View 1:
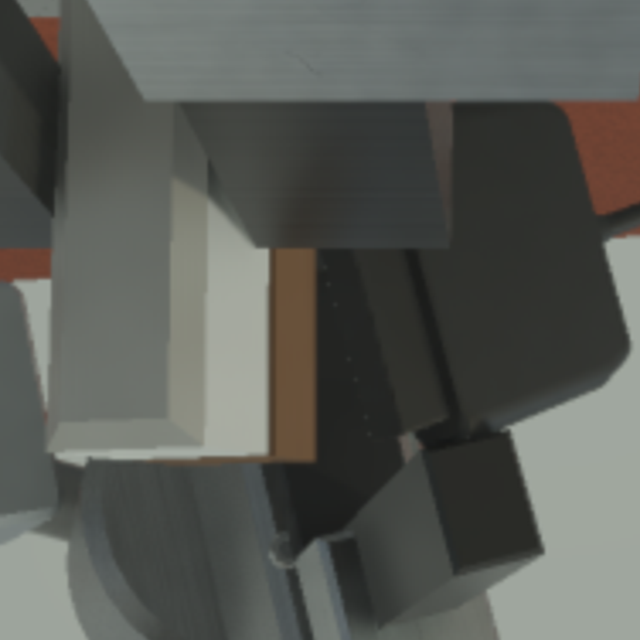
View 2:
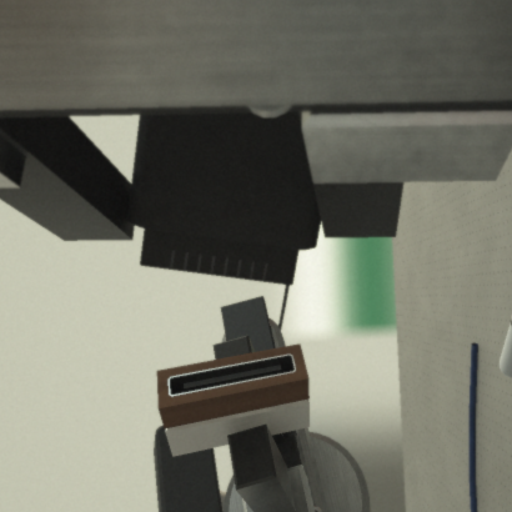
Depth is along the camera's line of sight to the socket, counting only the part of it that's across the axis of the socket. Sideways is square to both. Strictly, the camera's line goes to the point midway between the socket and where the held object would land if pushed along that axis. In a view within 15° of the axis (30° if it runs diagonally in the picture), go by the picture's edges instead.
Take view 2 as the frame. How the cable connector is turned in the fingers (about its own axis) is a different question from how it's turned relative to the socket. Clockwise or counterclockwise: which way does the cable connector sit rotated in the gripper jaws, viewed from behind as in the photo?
Counterclockwise
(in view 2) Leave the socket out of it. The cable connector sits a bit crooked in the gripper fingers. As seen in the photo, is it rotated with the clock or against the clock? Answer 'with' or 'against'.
against
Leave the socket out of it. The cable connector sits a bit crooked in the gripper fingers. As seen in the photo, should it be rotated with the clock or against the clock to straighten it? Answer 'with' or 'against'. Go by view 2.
with
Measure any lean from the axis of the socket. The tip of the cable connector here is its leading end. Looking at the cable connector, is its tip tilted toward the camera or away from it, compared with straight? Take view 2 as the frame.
toward
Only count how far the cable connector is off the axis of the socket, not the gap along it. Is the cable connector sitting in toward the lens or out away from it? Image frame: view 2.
in
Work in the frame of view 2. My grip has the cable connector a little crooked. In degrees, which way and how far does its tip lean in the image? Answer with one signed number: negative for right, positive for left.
16°
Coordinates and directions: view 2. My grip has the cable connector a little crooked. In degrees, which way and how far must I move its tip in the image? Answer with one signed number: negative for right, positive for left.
-16°
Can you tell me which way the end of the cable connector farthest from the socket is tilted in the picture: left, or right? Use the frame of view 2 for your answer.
Right
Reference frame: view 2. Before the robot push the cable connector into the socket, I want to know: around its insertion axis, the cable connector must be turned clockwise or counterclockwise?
Counterclockwise
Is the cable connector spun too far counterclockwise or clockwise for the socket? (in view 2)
Clockwise
